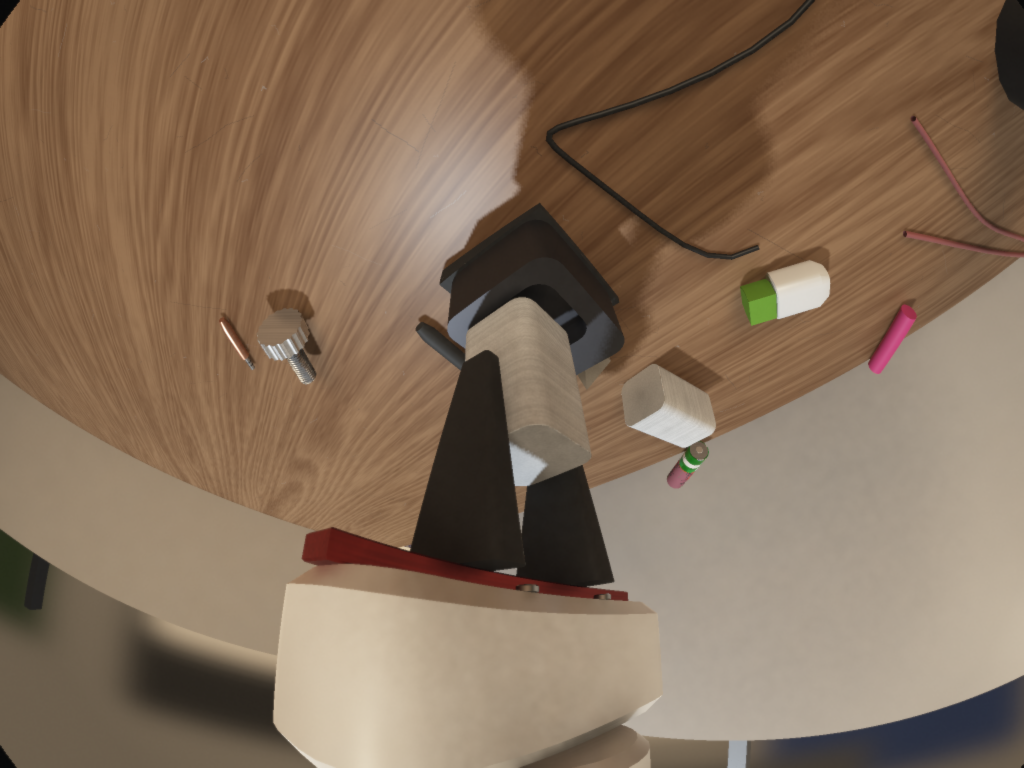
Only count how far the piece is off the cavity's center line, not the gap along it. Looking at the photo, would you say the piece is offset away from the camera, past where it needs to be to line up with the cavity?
Yes
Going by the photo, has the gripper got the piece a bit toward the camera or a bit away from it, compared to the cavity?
A bit away from the camera, 2 mm.
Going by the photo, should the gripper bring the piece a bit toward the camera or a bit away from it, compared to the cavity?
A bit toward the camera, 2 mm.
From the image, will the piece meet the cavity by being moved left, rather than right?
No
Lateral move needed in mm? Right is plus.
7 mm
